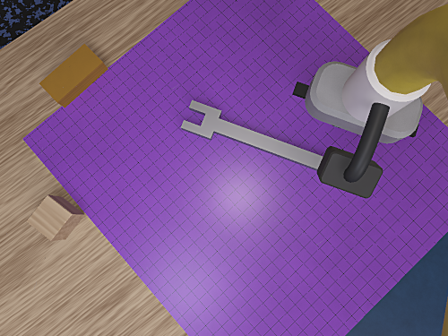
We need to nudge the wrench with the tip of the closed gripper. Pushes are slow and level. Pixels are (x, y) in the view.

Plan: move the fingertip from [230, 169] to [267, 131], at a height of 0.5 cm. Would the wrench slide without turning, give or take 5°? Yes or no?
Yes
